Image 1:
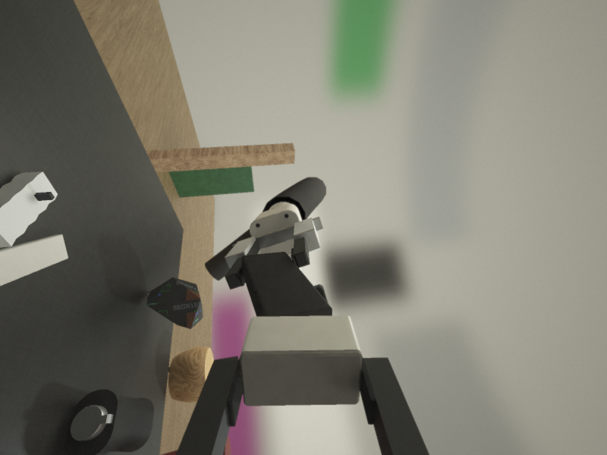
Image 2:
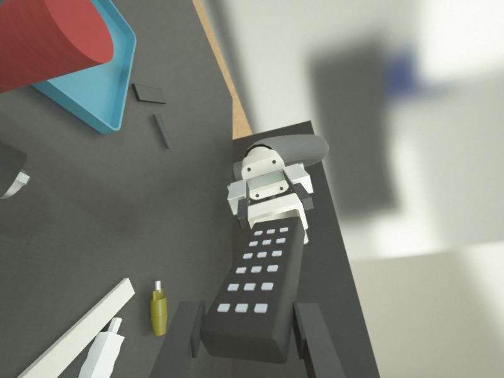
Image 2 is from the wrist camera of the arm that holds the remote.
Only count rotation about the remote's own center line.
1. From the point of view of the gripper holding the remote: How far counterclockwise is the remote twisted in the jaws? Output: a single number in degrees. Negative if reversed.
21

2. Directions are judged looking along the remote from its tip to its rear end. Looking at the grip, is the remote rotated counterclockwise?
no

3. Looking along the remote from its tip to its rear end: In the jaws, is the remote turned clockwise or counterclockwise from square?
clockwise
